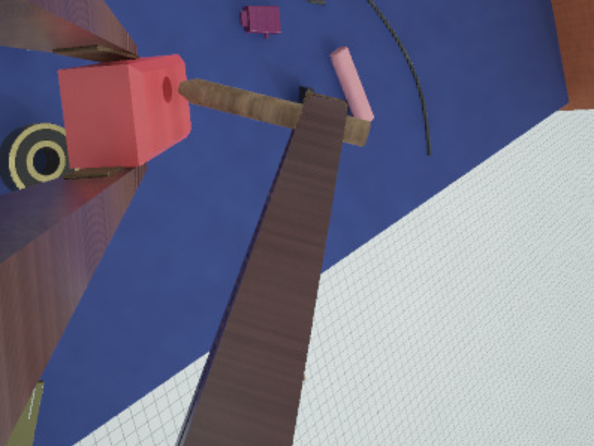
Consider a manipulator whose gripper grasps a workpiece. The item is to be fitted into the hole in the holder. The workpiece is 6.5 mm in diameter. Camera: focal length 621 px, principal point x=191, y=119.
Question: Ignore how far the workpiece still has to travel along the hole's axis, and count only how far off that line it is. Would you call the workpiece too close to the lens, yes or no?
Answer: No

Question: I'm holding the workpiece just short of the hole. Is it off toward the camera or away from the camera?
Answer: It's off away from the camera.

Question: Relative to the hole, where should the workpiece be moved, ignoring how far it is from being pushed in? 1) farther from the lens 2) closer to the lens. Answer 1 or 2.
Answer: 2

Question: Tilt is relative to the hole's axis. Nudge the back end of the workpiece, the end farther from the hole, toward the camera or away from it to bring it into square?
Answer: Toward the camera

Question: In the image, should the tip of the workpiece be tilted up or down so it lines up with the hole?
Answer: down

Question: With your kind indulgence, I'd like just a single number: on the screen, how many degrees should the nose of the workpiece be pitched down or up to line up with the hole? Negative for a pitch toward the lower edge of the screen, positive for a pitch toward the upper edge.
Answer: -18°
